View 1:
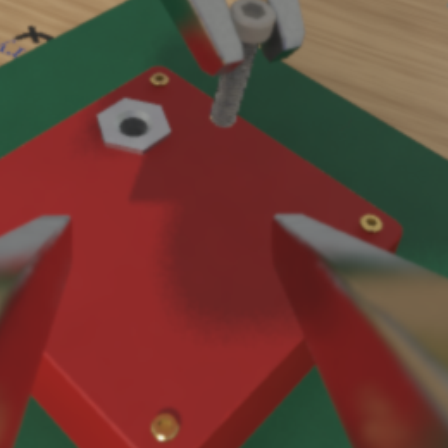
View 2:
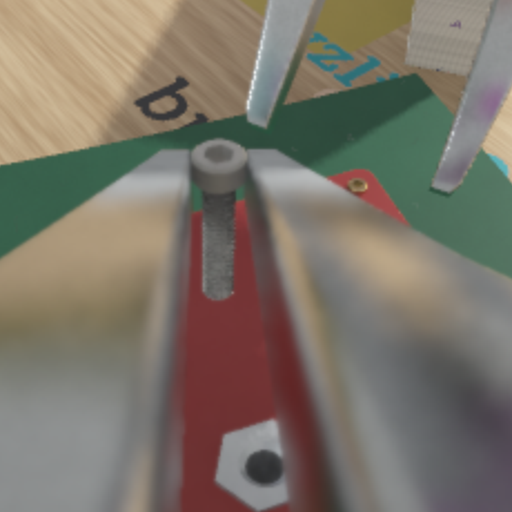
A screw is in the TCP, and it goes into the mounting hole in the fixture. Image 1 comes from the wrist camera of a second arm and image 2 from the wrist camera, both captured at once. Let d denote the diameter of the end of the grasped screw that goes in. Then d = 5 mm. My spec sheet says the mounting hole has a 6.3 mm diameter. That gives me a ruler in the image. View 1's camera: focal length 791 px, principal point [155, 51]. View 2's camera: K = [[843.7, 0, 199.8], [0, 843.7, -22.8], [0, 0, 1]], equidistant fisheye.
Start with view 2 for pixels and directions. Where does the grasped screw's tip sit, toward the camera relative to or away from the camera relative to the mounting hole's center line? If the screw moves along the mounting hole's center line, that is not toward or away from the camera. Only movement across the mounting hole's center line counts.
Away
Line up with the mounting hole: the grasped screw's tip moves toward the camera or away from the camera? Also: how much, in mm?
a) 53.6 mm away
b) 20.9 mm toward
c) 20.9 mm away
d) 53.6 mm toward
b
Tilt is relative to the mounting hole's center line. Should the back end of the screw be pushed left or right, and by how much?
Right, 3°
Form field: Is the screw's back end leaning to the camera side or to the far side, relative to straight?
The back end leans 7° to the far side.
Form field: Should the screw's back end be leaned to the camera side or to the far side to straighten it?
The back end should be leaned 7° to the camera side.
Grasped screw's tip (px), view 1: [222, 118]
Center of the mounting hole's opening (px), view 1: [133, 123]
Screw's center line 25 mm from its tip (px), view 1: [250, 20]
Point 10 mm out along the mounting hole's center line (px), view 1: [135, 89]
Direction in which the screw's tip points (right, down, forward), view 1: [-0.13, 0.72, 0.69]
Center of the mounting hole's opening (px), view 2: [265, 463]
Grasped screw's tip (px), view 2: [217, 289]
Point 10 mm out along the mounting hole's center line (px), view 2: [271, 436]
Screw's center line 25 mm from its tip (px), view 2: [218, 166]
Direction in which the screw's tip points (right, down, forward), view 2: [0.01, 0.90, 0.43]
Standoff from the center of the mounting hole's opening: 18.1 mm
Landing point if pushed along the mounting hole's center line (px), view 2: [213, 350]
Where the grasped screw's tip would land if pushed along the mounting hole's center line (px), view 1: [213, 182]
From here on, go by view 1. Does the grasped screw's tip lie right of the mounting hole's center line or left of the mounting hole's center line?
Right
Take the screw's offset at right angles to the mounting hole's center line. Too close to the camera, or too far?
Too close.
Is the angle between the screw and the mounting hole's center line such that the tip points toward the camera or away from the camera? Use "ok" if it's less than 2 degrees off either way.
Away
